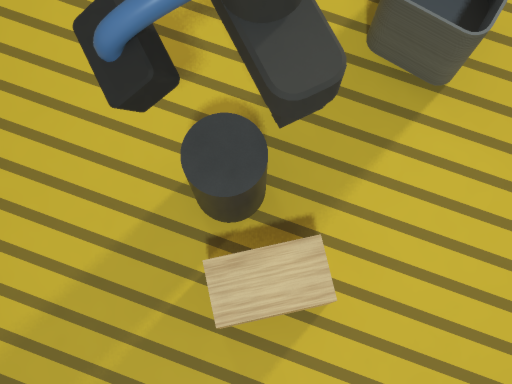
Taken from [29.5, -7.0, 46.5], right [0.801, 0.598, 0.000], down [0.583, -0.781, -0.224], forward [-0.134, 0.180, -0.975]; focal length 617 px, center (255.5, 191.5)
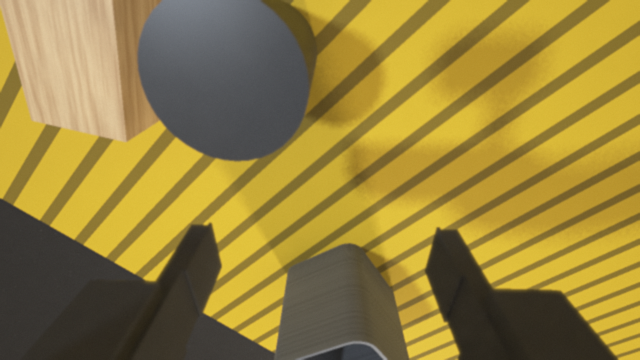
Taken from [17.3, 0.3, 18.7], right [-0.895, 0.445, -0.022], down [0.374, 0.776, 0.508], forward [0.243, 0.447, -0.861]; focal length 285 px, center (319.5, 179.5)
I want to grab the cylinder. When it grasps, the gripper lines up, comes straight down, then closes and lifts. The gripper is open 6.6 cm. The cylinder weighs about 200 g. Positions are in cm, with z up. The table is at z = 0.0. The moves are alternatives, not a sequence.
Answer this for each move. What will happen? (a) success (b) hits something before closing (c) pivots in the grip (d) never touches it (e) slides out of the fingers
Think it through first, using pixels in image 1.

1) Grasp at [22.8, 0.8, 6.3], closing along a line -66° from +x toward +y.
Open fingertips: [234, 224] and [256, 131]
Their height above the table: 6.3 cm
Way in: clear.
The fingers overlap it by 2.8 cm from their tips.
Width at the pads: 5.3 cm
Once gripped, the pads press on it about 15° from head-on.
Weight: about 200 g
Center of mass: [227, 172], 1.5 cm horizontally from the middle of where it's gripped
The pads can hold that.
Answer: a

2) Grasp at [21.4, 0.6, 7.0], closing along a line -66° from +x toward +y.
Open fingertips: [215, 213] and [238, 119]
Their height above the table: 7.0 cm
Way in: clear.
The fingers overlap it by 2.1 cm from their tips.
Width at the pads: 5.4 cm
Once gripped, the pads press on it head-on.
Weight: about 200 g
Center of mass: [227, 172], 0.2 cm horizontally from the middle of where it's gripped
The pads can hold that.
Answer: a

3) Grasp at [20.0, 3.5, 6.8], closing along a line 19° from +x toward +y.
Open fingertips: [190, 107] and [283, 134]
Their height above the table: 6.8 cm
Way in: clear.
The fingers overlap it by 2.3 cm from their tips.
They meet a corner or a slope.
That's too steep for friction to hold.
Answer: e

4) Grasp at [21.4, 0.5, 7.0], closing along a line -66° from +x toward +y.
Open fingertips: [213, 214] and [236, 120]
Their height above the table: 7.0 cm
Way in: clear.
The fingers overlap it by 2.1 cm from their tips.
Width at the pads: 5.4 cm
Once gripped, the pads press on it head-on.
Weight: about 200 g
Center of mass: [227, 172], 0.1 cm horizontally from the middle of where it's gripped
The pads can hold that.
Answer: a

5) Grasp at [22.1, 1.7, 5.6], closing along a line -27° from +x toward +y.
Open fingertips: [224, 123] and [267, 206]
Their height above the table: 5.6 cm
Way in: clear.
The fingers overlap it by 3.6 cm from their tips.
Width at the pads: 5.4 cm
Once gripped, the pads press on it about 5° from head-on.
Weight: about 200 g
Center of mass: [227, 172], 1.3 cm horizontally from the middle of where it's gripped
The pads can hold that.
Answer: a

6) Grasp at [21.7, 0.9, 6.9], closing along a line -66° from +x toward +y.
Open fingertips: [221, 212] and [244, 118]
Their height above the table: 6.9 cm
Way in: clear.
The fingers overlap it by 2.2 cm from their tips.
Width at the pads: 5.5 cm
Once gripped, the pads press on it head-on.
Weight: about 200 g
Center of mass: [227, 172], 0.5 cm horizontally from the middle of where it's gripped
The pads can hold that.
Answer: a
